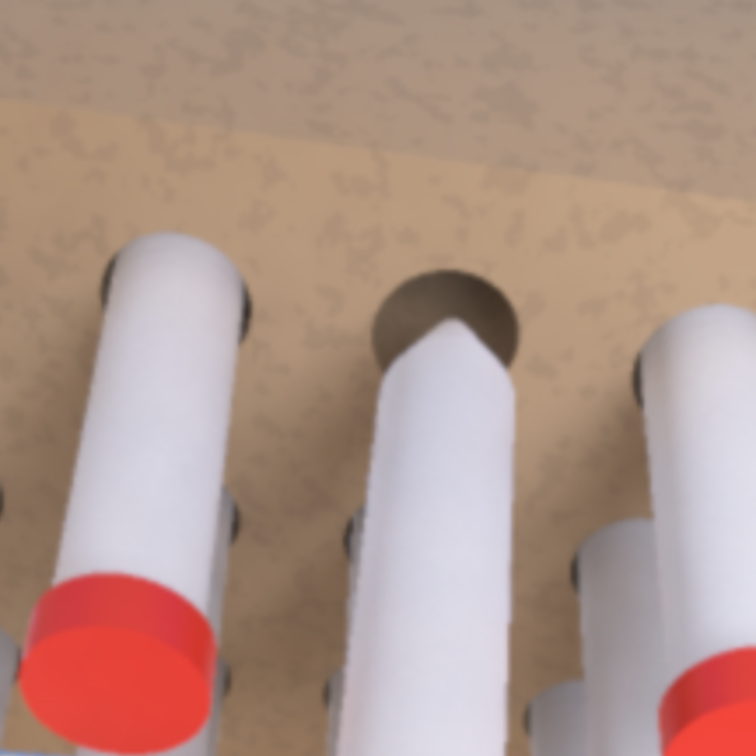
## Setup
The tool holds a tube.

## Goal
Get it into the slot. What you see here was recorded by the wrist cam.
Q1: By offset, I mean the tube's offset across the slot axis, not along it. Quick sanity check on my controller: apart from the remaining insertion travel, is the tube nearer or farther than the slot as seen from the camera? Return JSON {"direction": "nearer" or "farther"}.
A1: {"direction": "nearer"}
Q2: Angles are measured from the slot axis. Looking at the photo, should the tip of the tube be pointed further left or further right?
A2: It should be pointed further left.
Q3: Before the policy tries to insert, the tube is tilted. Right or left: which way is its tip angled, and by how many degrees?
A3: Right, 2 degrees
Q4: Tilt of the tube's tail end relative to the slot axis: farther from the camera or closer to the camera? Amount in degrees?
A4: closer, 5°
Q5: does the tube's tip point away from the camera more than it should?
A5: yes
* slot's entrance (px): (445, 338)
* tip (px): (451, 335)
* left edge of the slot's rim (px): (371, 339)
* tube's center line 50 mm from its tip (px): (426, 671)
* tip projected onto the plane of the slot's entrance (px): (451, 333)
